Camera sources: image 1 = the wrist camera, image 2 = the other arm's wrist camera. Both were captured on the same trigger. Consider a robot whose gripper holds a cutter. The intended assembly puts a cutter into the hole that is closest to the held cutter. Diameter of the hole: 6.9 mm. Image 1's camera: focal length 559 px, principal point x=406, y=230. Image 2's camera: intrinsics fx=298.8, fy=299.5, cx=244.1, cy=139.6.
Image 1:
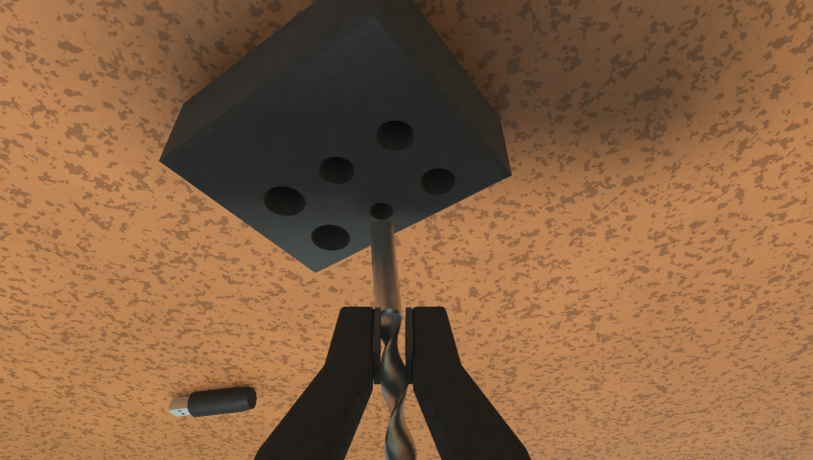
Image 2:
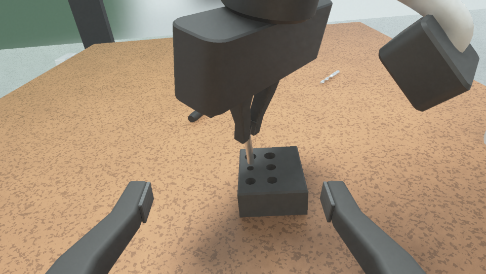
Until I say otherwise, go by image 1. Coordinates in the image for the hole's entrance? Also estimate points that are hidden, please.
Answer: x=381, y=211
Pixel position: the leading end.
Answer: x=381, y=225
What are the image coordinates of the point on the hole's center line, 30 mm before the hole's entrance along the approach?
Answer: x=379, y=297
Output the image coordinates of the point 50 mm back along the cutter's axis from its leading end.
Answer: x=395, y=394
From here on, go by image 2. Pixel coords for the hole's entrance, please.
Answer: x=250, y=168
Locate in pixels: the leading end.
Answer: x=251, y=162
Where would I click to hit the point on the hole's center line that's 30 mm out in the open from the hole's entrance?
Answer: x=248, y=141
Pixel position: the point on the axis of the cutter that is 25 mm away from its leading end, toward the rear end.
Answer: x=247, y=141
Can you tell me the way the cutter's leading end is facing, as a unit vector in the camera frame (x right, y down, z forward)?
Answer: [0.13, 0.82, 0.56]
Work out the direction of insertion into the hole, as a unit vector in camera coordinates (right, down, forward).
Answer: [0.08, 0.85, 0.51]
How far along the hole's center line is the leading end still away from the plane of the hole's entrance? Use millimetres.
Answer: 6.9 mm
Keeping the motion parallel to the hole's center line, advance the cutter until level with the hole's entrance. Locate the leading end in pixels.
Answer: x=251, y=168
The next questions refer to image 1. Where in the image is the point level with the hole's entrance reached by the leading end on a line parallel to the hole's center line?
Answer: x=381, y=208
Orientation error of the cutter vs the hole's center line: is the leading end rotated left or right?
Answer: Left
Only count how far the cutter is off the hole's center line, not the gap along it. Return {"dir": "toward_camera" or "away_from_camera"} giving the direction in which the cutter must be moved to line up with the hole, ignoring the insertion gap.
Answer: {"dir": "away_from_camera"}
